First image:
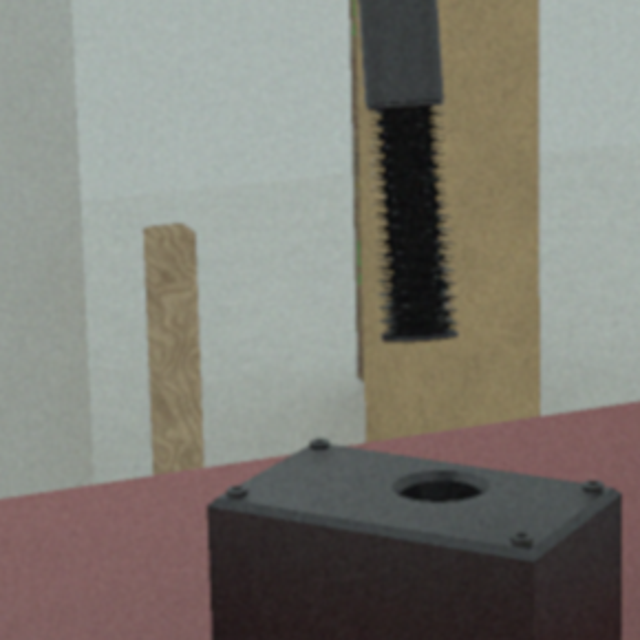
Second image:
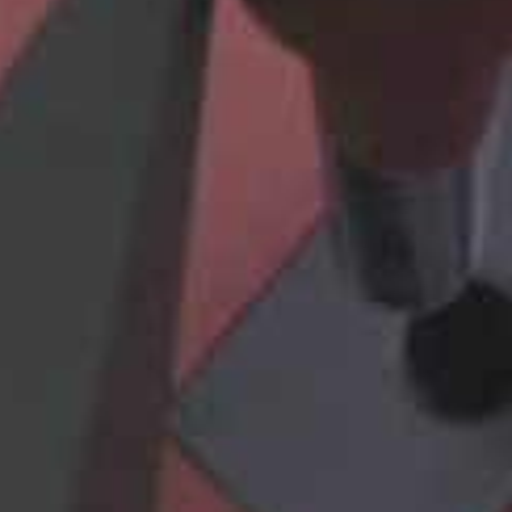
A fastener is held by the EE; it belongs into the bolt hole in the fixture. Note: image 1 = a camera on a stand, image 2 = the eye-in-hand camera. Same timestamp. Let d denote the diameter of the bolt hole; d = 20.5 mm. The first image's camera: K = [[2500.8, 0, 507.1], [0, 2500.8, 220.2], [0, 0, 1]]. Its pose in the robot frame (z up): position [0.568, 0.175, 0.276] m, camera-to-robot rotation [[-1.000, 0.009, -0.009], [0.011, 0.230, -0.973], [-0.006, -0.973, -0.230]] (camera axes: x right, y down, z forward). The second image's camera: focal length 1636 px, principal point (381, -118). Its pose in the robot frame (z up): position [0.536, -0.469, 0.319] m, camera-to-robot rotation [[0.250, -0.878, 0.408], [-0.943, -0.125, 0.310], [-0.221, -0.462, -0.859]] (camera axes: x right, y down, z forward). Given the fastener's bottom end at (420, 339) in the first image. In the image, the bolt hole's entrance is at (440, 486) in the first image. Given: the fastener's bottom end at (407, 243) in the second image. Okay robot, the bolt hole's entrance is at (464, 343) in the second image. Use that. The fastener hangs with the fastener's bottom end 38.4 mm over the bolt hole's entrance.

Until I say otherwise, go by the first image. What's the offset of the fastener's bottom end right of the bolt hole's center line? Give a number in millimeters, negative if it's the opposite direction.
-4.6
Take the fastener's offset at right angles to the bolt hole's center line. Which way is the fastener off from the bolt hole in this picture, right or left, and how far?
Left, 4.6 mm
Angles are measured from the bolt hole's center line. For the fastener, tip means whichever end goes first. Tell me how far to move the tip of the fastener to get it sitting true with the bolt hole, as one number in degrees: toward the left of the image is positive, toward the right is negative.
2.9°
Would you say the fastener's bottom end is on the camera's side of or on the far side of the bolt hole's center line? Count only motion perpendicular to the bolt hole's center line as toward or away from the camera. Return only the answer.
camera's side
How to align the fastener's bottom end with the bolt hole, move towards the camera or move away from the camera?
away
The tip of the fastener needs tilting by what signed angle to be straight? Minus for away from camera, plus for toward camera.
-11.5°
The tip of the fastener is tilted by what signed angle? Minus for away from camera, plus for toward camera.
+11.5°
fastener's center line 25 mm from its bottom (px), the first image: (413, 236)
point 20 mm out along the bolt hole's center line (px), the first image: (439, 408)
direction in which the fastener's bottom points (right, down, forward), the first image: [0.06, 1.00, 0.03]
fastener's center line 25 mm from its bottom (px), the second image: (406, 184)
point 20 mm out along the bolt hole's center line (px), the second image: (439, 312)
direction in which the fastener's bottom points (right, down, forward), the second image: [0.02, 0.48, 0.88]
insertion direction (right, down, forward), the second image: [0.22, 0.46, 0.86]
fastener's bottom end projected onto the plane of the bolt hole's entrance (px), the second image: (459, 311)
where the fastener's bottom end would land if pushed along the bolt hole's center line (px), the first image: (422, 488)
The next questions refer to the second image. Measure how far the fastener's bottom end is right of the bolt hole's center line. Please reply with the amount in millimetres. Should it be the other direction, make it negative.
-0.7
